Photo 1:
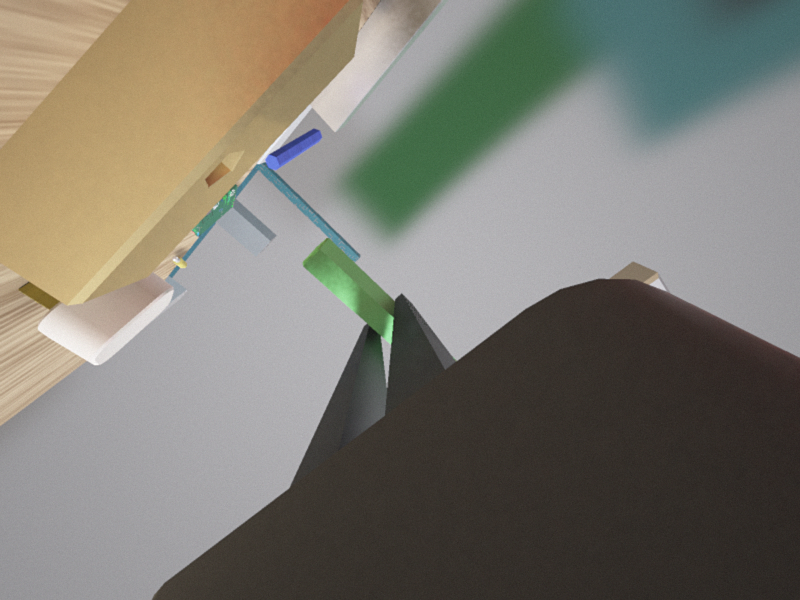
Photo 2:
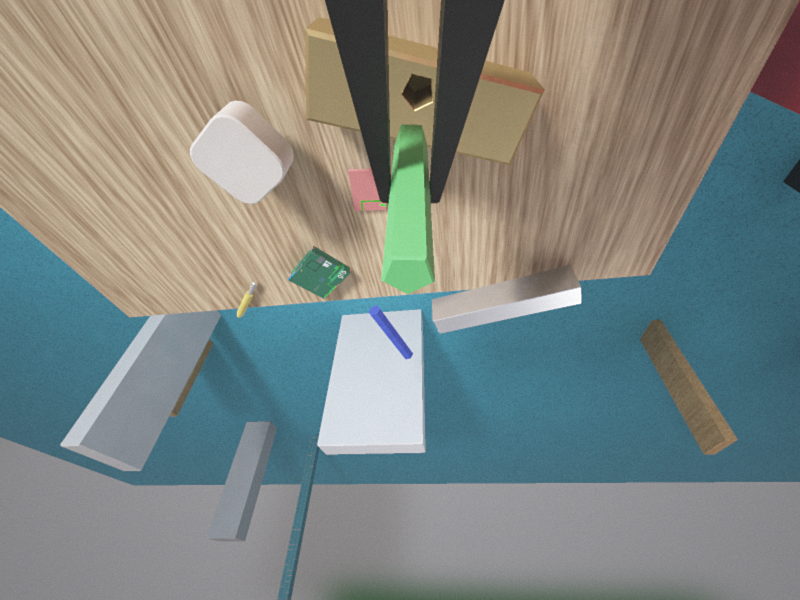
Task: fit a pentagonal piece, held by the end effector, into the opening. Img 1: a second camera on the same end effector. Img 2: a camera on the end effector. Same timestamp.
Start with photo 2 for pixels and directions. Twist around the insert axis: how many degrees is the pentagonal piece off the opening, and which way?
12°, counterclockwise

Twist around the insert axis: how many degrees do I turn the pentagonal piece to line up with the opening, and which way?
12°, clockwise

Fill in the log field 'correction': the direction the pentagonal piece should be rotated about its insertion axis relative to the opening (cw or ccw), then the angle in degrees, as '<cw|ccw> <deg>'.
cw 12

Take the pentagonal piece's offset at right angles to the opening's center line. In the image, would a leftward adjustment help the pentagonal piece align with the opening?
No

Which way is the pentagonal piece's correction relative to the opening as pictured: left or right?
Right

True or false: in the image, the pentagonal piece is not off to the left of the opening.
False

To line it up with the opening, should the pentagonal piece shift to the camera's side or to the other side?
the camera's side

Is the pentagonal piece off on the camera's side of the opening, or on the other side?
the other side

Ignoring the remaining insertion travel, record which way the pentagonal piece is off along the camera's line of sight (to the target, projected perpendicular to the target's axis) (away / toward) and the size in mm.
Away, 8 mm
